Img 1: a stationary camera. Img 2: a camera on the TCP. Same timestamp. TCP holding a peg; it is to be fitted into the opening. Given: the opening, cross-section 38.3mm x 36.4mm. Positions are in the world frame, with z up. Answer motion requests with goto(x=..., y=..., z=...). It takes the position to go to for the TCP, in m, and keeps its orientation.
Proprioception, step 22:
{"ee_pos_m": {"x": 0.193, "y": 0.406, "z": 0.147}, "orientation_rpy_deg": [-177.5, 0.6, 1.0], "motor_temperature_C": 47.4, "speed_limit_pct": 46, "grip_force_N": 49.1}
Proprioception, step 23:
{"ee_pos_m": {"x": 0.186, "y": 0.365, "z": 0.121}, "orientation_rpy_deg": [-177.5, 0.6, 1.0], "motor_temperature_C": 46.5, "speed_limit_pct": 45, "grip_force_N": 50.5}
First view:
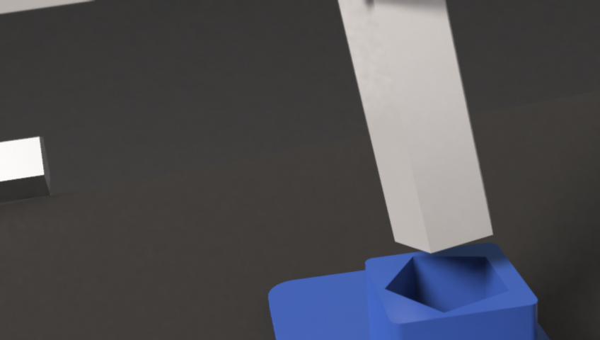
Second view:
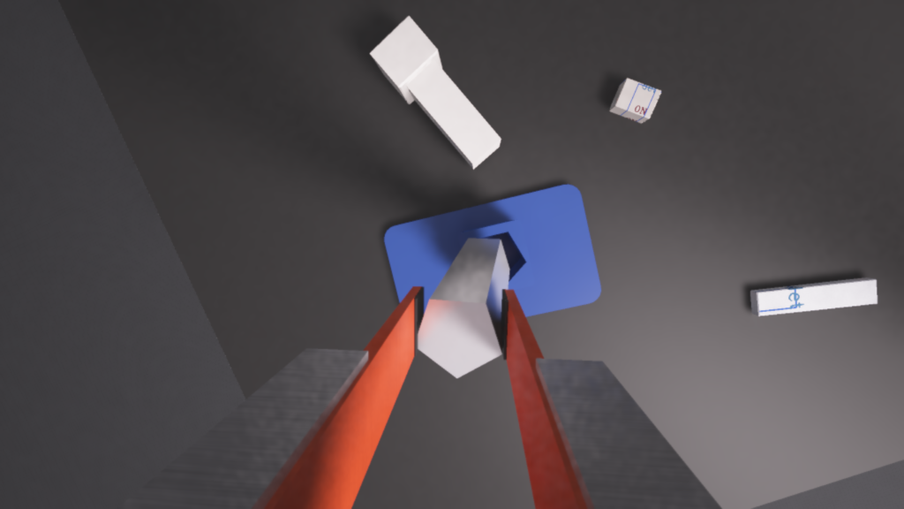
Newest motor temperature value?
46.5 C
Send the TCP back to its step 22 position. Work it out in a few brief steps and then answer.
Now at {"x": 0.186, "y": 0.365, "z": 0.121}
Move by {"x": 0.007, "y": 0.041, "z": 0.026}
x: 0.186 + 0.007 = 0.193
y: 0.365 + 0.041 = 0.406
z: 0.121 + 0.026 = 0.147
=> goto(x=0.193, y=0.406, z=0.147)
